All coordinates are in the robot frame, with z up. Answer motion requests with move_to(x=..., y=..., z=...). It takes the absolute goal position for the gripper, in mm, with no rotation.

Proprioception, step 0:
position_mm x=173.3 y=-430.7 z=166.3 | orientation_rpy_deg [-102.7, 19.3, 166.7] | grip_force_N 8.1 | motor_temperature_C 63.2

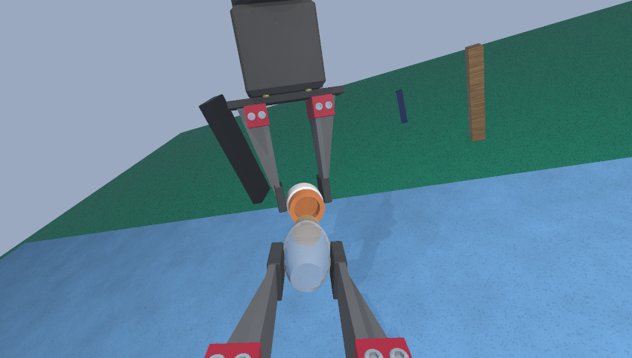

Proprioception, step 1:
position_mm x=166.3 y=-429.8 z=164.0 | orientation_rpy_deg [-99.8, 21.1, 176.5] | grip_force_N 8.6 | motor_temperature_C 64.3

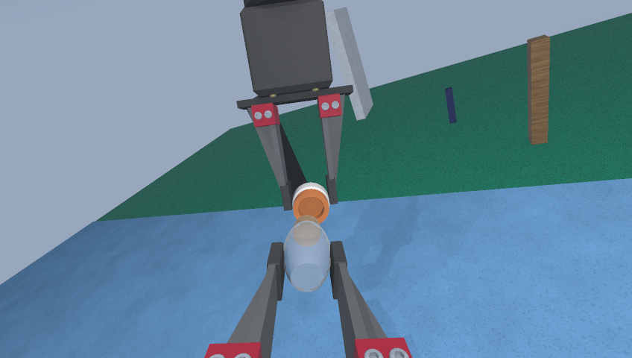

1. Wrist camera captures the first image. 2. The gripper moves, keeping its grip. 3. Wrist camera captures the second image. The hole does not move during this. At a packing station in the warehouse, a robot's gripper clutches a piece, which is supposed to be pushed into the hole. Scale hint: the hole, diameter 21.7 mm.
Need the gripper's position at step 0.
x=173.3 y=-430.7 z=166.3
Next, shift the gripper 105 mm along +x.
move_to(x=271.3, y=-429.8, z=164.0)
